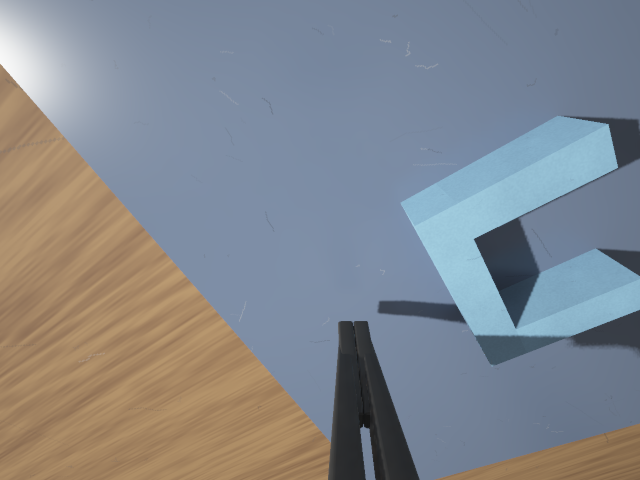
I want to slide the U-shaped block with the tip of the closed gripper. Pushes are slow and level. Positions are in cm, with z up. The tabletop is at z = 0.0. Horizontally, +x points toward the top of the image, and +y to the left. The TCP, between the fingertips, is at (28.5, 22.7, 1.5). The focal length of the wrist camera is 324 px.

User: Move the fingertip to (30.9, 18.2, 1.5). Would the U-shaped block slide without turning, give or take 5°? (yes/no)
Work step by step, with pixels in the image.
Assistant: The push goes from (352, 327) to (479, 278).
In the image, it goes mostly right.
The center of mass is at (505, 260). Projected to the push's height, it's at (511, 266).
The push's line passes through the center of mass.
Pushing right, through the center of mass, slides it with almost no turn.
Answer: yes

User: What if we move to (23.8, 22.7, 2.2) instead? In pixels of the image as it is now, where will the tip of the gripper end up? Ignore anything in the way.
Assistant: (349, 420)

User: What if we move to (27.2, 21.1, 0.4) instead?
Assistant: (385, 333)

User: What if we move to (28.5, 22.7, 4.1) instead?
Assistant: (359, 381)

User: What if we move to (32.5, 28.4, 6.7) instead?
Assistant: (106, 352)

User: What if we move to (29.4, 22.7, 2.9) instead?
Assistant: (357, 336)
